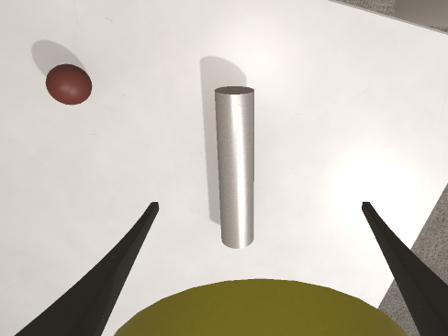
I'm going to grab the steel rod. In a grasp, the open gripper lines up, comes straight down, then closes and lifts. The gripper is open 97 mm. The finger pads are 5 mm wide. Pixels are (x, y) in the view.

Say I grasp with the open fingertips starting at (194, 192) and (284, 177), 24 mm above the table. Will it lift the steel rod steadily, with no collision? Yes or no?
No
